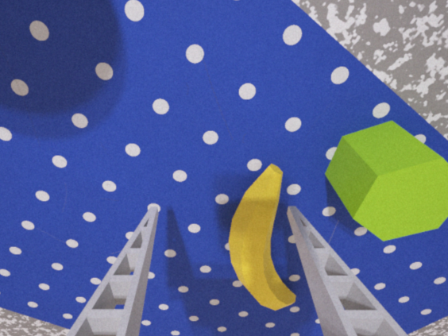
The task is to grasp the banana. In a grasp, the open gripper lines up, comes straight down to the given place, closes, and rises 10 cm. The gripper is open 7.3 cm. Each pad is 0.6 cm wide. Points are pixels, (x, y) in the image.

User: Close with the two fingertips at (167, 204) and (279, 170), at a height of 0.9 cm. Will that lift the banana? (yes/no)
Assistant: no
